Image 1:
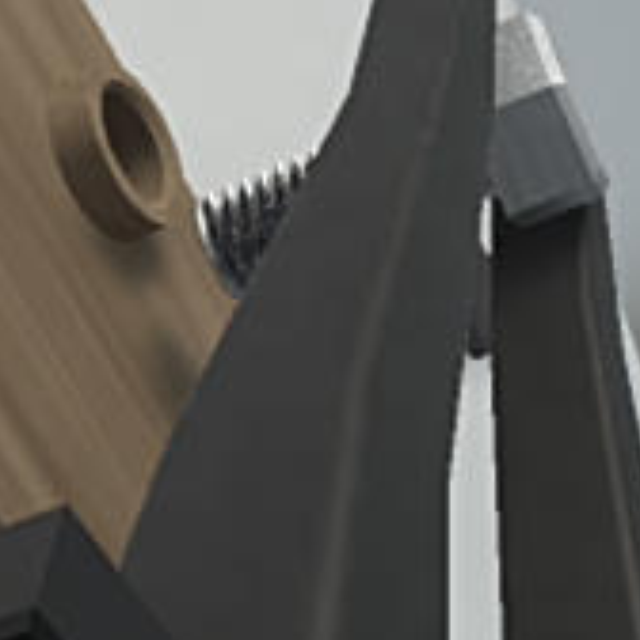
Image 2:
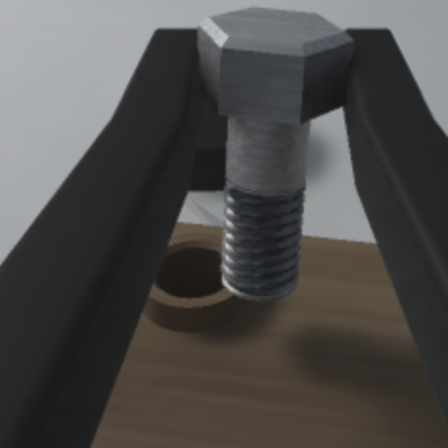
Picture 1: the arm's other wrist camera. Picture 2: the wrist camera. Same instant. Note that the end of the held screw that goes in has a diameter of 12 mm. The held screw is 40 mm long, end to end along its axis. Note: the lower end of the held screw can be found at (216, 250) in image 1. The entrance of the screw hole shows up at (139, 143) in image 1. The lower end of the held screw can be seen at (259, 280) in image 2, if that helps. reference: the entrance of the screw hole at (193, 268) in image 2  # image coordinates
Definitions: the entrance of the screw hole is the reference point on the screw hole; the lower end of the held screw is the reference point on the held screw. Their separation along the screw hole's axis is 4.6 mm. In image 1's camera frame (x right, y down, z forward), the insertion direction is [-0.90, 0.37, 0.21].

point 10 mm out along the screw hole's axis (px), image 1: (221, 108)
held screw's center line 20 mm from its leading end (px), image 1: (393, 176)
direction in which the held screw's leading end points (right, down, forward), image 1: [-0.92, 0.39, 0.07]
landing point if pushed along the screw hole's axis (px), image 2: (259, 304)
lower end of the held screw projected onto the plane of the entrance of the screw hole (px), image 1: (178, 265)
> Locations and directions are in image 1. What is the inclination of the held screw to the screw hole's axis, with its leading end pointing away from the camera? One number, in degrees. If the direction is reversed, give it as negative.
-8.2
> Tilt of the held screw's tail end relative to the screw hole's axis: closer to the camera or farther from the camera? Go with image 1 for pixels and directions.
farther
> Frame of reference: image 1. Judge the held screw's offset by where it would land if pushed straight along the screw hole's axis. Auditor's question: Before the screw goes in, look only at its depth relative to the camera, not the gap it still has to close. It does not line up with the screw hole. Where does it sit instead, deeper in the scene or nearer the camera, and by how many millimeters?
Nearer the camera, 3.1 mm
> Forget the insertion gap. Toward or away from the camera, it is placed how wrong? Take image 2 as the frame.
Too much toward the camera
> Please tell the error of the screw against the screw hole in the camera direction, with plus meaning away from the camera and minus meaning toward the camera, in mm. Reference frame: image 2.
-9.4 mm
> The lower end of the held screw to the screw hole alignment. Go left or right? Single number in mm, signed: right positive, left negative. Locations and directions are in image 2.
-10.2
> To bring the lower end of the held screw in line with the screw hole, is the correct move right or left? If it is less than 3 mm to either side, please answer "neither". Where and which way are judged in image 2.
left
